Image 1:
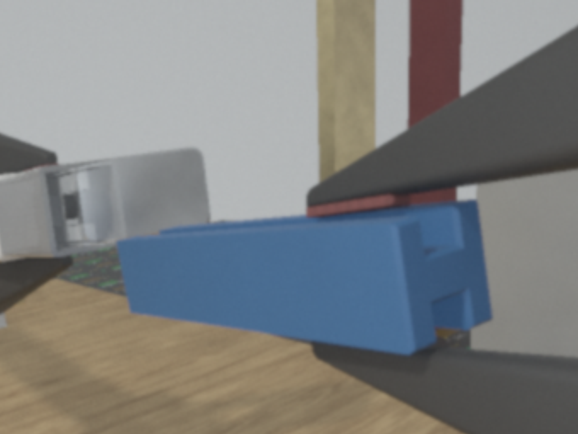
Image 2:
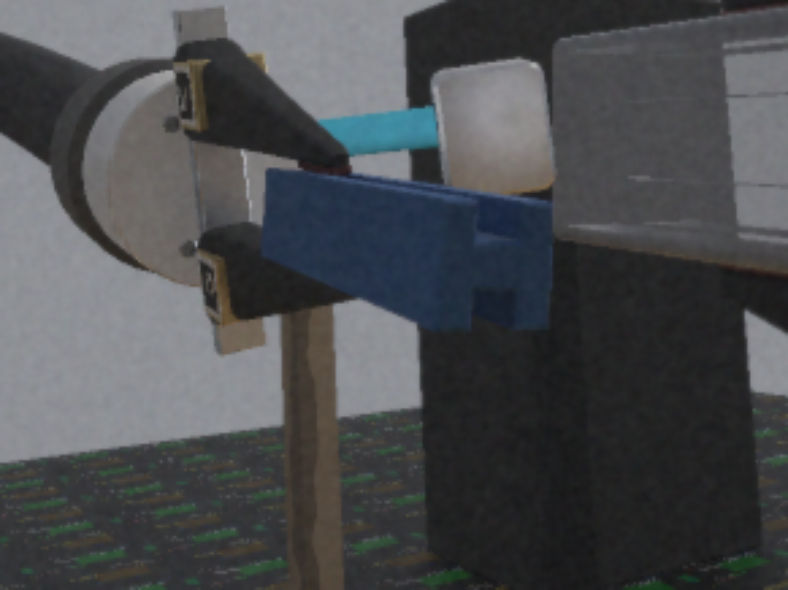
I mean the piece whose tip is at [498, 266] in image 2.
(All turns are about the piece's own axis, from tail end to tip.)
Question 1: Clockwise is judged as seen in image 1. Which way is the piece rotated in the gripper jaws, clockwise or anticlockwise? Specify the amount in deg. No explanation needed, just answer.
Anticlockwise, 12°

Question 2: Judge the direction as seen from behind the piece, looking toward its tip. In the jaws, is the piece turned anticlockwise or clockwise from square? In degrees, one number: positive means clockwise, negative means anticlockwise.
-12

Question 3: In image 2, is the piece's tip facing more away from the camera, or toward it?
Toward
